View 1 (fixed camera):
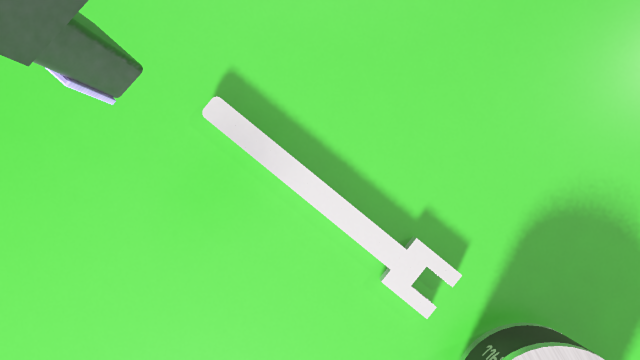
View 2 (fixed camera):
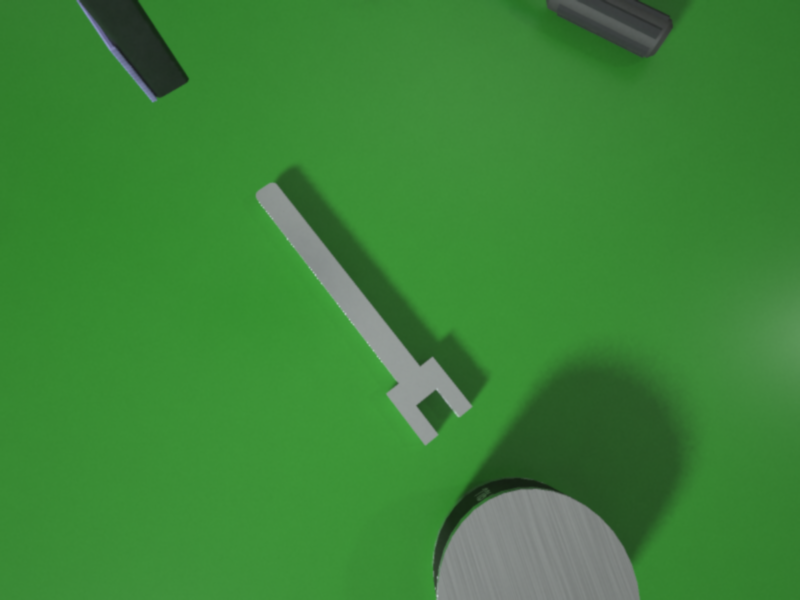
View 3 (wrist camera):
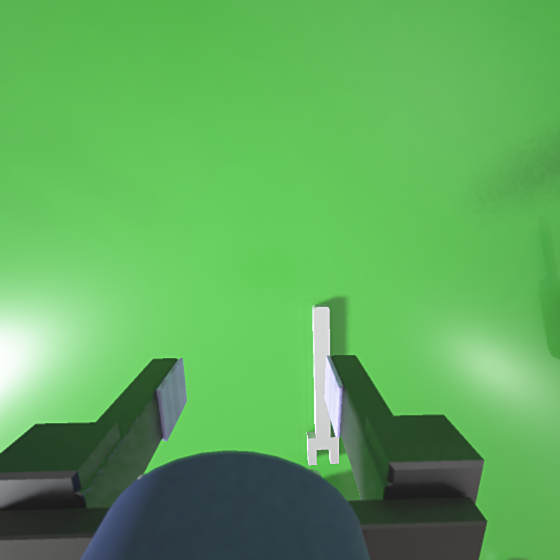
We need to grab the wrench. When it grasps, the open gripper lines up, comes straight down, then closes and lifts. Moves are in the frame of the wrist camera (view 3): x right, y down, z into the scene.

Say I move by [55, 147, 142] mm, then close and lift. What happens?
It's held firmly, and lifts cleanly.
